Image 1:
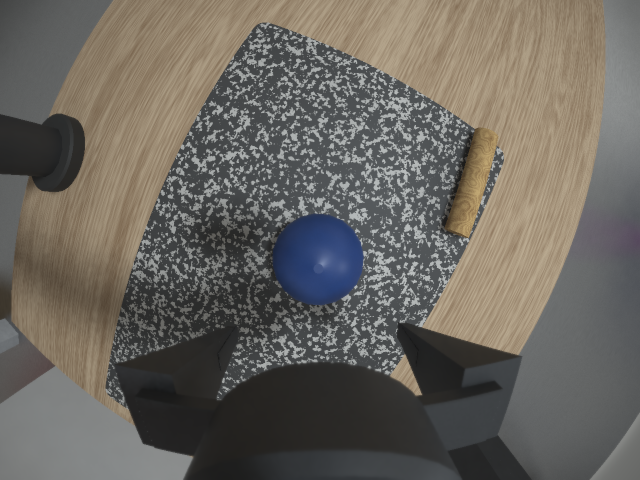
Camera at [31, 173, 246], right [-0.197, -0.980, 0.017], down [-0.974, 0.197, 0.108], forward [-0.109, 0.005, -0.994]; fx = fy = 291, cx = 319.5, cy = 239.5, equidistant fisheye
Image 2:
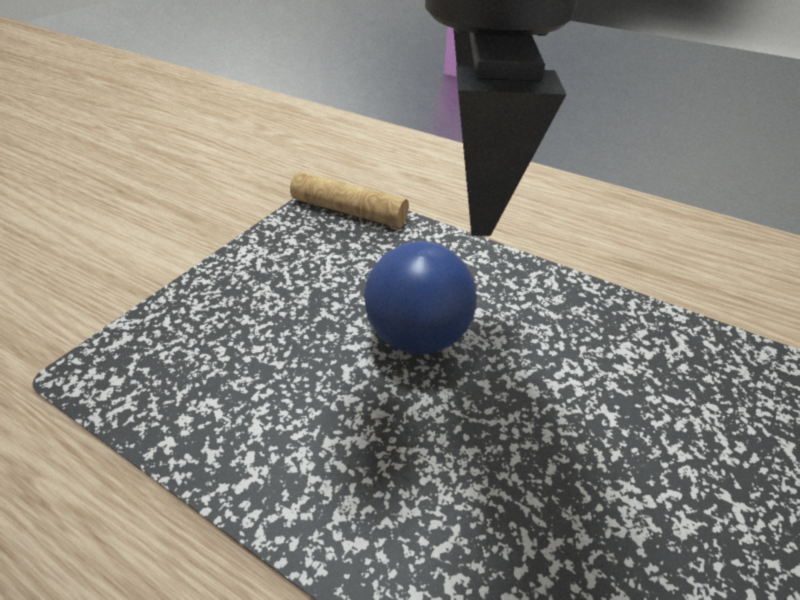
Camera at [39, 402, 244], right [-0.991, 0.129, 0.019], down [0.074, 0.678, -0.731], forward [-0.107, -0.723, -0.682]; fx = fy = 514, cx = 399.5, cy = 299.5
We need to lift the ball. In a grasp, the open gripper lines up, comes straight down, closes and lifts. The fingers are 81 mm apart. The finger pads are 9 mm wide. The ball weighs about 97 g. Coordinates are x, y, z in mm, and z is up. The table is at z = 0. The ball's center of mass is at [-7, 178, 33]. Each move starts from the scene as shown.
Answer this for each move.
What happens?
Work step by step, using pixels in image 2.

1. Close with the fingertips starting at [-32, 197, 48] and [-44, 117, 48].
Open fingertips: [471, 298] and [461, 217]
Their height above the table: 48 mm
Way in: a finger hits the ball at [464, 292].
Answer: A finger hits the ball on the way in.

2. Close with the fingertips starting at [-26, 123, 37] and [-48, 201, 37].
Open fingertips: [436, 237] and [497, 315]
Their height above the table: 37 mm
Way in: clear.
The fingers overlap it by 13 mm from their tips.
They meet a corner or a slope.
That's too steep for friction to hold.
Answer: It slips out as the fingers close.

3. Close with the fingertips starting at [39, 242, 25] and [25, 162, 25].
Open fingertips: [350, 399] and [366, 293]
Their height above the table: 25 mm
Way in: a finger hits the ball at [372, 270].
Answer: A finger hits the ball on the way in.
